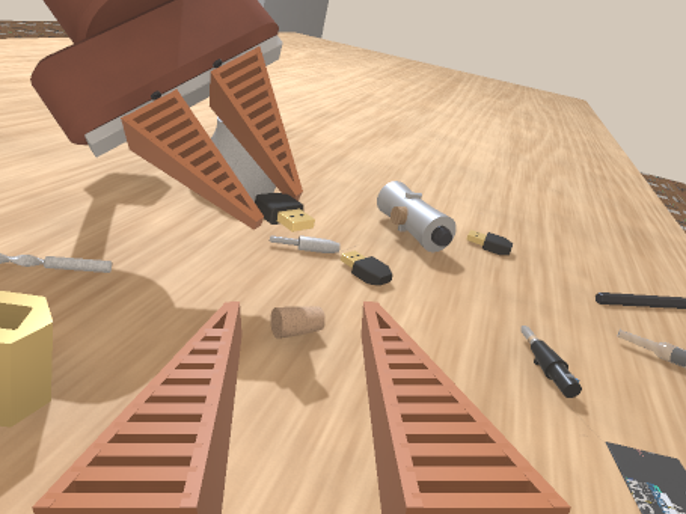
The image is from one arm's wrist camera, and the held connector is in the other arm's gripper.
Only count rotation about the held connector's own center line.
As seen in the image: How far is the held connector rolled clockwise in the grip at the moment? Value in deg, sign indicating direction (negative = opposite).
28

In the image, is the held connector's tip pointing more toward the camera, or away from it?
toward
